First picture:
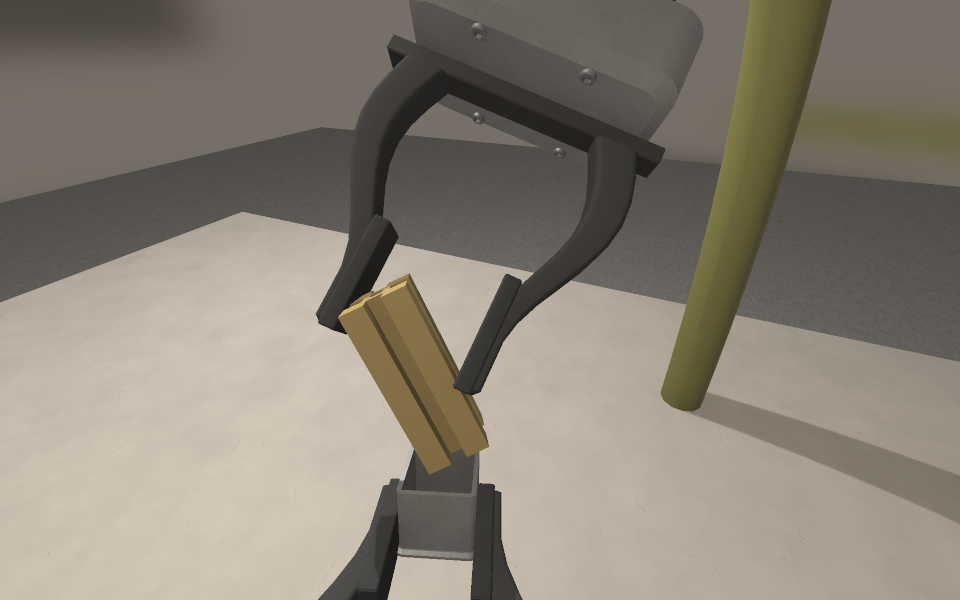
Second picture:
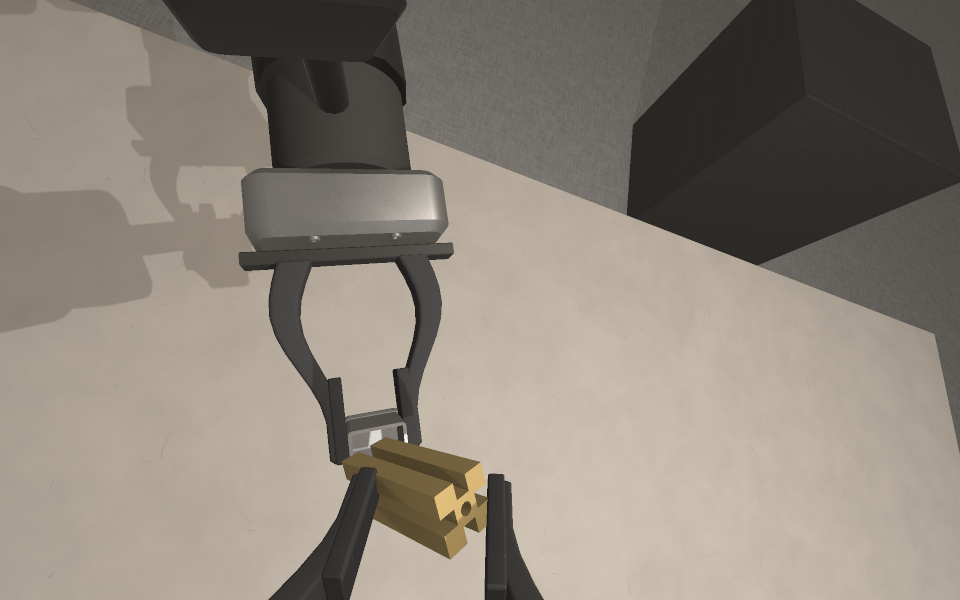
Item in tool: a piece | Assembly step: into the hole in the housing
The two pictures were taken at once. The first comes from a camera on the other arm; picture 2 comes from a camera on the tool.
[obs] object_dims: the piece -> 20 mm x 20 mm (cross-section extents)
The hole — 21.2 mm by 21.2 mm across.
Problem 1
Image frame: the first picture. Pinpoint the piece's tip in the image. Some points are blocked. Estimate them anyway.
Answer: (457,442)
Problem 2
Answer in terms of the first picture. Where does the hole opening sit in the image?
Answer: (441,468)
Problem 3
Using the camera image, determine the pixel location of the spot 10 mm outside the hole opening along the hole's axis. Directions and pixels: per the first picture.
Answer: (440,441)
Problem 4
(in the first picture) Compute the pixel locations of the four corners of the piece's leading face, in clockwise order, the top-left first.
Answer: (429,438), (481,414), (489,446), (429,474)
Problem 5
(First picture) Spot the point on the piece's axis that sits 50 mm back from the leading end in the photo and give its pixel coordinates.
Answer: (384,308)
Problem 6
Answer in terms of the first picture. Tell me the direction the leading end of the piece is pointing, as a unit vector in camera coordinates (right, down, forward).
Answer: [0.41, 0.87, 0.27]
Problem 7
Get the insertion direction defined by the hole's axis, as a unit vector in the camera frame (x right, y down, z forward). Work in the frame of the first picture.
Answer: [-0.02, 0.95, 0.31]
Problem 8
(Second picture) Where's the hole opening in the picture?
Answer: (380,455)
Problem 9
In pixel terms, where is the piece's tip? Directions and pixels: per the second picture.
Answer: (370,472)
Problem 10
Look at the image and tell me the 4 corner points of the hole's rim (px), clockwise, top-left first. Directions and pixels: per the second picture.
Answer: (351,435), (402,425), (407,474), (356,486)
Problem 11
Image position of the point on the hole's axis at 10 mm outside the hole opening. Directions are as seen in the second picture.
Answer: (383,463)
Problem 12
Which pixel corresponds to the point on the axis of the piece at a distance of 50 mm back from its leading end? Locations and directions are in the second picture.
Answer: (455,504)
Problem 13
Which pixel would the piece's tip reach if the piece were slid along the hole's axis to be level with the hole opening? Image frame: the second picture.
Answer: (368,465)
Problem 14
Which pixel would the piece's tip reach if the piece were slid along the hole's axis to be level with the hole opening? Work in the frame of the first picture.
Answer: (457,462)
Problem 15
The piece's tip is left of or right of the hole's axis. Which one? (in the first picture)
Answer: right
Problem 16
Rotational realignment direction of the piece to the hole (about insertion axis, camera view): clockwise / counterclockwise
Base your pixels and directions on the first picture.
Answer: clockwise
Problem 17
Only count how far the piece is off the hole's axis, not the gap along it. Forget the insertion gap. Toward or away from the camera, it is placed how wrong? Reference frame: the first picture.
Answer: Too far away from the camera
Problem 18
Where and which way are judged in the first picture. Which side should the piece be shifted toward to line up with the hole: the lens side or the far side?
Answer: the lens side
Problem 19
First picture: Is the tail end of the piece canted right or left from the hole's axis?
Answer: left
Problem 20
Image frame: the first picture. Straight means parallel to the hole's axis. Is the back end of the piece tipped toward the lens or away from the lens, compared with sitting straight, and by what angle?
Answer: Away from the lens, 3°
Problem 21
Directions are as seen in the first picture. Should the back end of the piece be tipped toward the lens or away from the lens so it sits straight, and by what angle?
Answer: Toward the lens, 3°
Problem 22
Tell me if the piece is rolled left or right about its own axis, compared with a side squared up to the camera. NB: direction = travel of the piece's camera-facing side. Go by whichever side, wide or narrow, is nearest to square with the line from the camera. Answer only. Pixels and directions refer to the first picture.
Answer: left
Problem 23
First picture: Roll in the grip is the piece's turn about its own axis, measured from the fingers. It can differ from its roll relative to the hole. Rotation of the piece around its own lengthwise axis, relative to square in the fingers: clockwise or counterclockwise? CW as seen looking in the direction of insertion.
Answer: counterclockwise
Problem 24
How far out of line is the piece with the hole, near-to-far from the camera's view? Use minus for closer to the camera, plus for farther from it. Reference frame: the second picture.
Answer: +2.2 mm
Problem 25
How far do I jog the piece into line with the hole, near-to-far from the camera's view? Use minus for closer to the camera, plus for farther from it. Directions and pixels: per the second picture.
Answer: -2.2 mm
